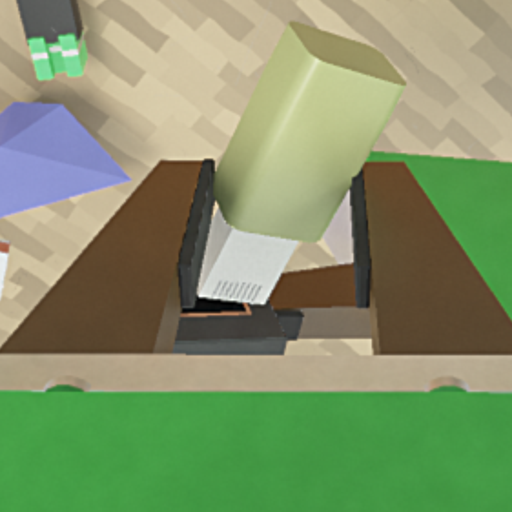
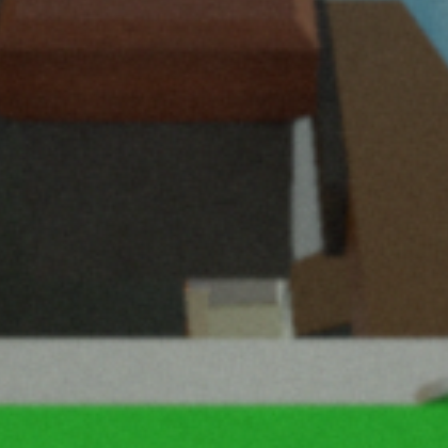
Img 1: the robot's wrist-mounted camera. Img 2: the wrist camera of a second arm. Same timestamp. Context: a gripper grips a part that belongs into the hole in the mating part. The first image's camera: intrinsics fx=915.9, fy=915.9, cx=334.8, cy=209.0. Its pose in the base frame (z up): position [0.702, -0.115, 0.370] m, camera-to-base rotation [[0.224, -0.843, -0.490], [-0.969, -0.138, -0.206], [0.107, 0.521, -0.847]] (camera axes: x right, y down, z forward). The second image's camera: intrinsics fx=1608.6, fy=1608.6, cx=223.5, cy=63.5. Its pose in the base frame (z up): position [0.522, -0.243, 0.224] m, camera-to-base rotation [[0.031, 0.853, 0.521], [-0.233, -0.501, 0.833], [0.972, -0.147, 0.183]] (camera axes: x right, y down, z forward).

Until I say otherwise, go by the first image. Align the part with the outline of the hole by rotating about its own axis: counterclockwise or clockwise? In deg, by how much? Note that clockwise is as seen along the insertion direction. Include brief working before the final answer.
Across its tip, its midline runs from (192, 283) to (257, 291)
Matched to the hole, that would run from (192, 281) to (257, 293)
So it's rolled about 3° counterclockwise
Answer: 3° clockwise

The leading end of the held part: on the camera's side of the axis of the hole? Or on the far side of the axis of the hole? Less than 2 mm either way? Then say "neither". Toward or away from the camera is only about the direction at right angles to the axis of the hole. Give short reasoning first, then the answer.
The first image: tip at (225, 287), hole at (208, 301)
The second image: tip at (246, 274), hole at (165, 205)
Let g be the gap along the axis, d the offset away from the first image's camera, and s the offset to the right in the first image
s ≈ 2.4 mm
In the first image it looks 2.6 mm out along the axis: 0.82 g + 0.57 d - 0.01 s = 2.6
In the second image it looks 7.3 mm across the axis (right is positive): -0.95 d + 0.3 s = 7.3
Solving: g = 8.0 mm, d = -6.9 mm
Answer: camera's side

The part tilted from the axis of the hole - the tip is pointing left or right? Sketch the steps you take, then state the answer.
Tip at (225, 287)
30 mm back along its center line: (306, 133)
If it were straight, that would be at (260, 117)
The difference has a component of 48.3 px right
At about 6.92 px/mm, that's 48.3 / 6.92 = 7.0 mm
Its tail end leans asin(7.0 / 30) = 13° that way, so its tip points left
Answer: left
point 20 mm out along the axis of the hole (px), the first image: (227, 199)
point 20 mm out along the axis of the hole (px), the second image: (169, 374)
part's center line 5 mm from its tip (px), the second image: (251, 323)
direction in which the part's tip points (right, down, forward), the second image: [-0.09, -0.94, -0.32]
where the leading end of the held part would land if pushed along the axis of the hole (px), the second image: (247, 204)
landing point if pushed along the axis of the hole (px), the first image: (217, 327)

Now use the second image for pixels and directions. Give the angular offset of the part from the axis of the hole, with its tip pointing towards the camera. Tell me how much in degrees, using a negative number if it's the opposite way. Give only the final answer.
-12

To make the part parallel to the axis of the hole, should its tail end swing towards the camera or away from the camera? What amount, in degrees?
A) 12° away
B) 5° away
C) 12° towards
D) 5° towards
A
